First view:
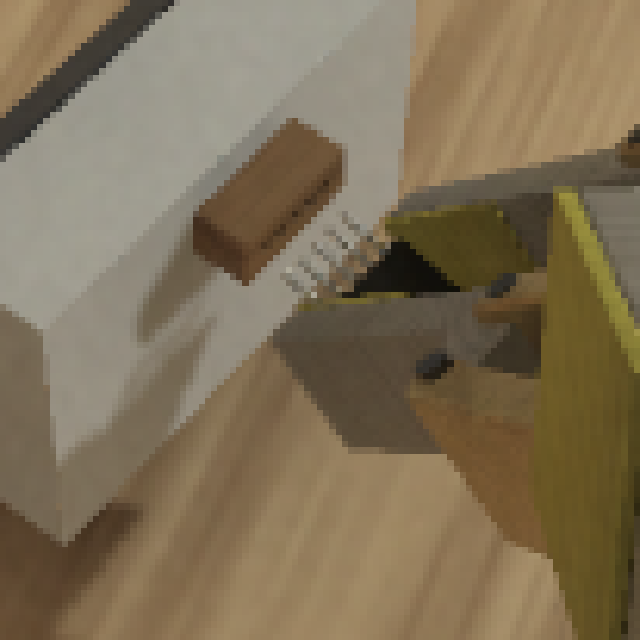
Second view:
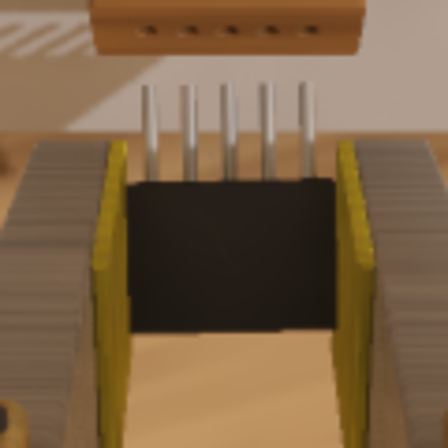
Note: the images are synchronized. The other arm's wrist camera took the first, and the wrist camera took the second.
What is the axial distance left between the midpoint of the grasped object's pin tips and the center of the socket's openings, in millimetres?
3.4
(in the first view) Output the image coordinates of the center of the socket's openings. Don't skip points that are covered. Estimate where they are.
(295,216)
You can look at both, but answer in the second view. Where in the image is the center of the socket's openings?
(227,31)
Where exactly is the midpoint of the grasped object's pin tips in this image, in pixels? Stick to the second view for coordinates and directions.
(228,84)
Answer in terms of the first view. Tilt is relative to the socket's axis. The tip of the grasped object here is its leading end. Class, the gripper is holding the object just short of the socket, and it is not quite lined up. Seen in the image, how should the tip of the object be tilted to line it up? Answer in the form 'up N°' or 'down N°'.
down 9°
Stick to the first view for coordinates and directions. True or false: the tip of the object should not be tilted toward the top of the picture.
True
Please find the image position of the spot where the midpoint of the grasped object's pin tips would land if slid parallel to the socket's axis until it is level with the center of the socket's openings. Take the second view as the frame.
(227,50)
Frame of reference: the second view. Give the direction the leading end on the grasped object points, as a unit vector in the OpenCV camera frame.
[-0.02, -1.00, -0.02]
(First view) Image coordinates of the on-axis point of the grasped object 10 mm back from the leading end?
(365,288)
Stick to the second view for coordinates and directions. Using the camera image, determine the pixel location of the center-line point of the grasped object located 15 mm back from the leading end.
(231,251)
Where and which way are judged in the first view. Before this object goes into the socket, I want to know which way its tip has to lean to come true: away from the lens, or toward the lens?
Away from the lens
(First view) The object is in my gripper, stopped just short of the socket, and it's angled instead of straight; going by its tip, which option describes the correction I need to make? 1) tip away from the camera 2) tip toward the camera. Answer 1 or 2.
1
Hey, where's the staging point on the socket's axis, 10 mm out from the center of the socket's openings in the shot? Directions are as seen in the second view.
(227,136)
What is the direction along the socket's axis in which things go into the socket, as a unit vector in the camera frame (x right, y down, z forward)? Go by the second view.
[0.00, -0.95, 0.31]
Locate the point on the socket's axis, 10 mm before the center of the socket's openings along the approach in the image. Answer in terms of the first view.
(350,250)
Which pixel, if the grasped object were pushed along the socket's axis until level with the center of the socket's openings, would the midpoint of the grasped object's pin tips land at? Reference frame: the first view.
(295,232)
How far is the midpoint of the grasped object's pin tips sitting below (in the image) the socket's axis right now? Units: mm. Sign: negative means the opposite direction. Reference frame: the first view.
2.0
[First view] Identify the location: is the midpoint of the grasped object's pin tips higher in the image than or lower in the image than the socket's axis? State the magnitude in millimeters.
2.0 mm lower
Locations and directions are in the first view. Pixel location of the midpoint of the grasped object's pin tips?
(313,243)
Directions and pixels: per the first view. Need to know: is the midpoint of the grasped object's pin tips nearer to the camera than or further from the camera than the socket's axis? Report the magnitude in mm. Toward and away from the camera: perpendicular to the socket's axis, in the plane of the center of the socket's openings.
3.2 mm further
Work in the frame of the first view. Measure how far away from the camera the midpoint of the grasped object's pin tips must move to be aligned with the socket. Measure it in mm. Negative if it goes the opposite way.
-3.2
